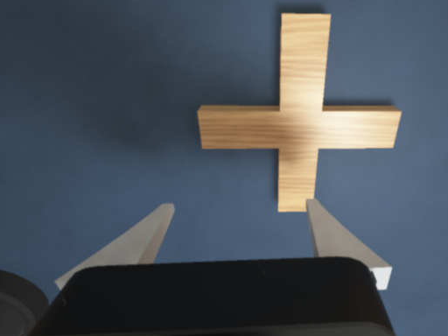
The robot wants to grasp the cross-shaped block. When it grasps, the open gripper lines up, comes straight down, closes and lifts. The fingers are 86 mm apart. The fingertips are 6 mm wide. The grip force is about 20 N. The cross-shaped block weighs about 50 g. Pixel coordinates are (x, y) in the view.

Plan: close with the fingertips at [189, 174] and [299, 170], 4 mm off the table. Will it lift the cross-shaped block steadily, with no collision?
No.
